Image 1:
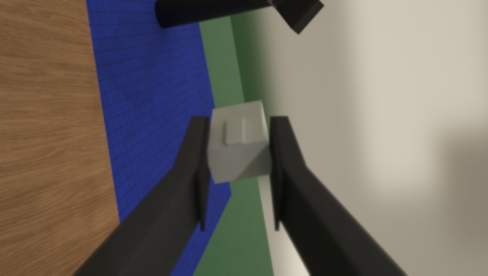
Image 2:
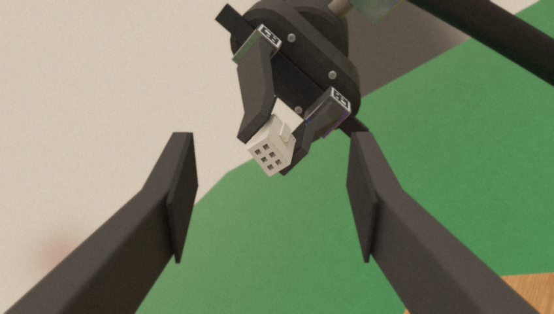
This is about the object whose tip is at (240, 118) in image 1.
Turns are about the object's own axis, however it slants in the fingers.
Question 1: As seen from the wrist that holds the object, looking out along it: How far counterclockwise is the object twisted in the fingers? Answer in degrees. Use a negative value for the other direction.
+12
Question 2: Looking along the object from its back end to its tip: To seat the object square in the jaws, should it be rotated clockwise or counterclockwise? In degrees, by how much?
12 degrees clockwise
